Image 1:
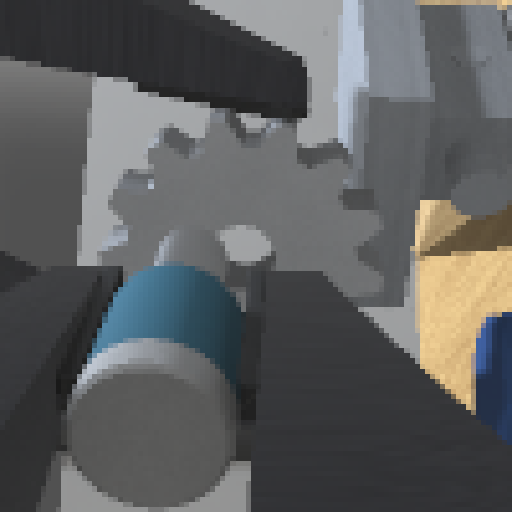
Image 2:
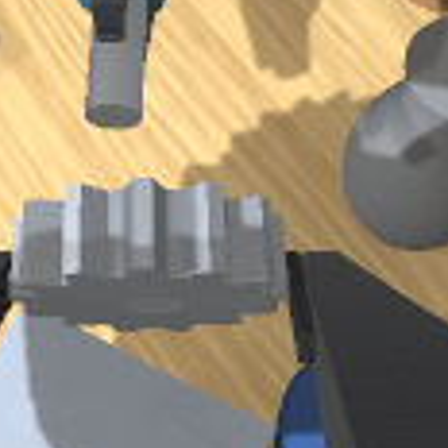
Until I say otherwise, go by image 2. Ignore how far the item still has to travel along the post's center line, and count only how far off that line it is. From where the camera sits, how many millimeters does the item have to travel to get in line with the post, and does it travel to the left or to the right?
6.1 mm, to the left
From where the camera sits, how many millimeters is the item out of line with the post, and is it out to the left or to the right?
6.1 mm, to the right
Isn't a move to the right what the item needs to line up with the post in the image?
No
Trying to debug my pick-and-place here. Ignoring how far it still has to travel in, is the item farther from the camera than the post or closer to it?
Farther
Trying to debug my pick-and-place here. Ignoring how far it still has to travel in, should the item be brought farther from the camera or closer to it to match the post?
Closer
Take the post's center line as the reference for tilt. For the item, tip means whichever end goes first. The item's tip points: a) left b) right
a
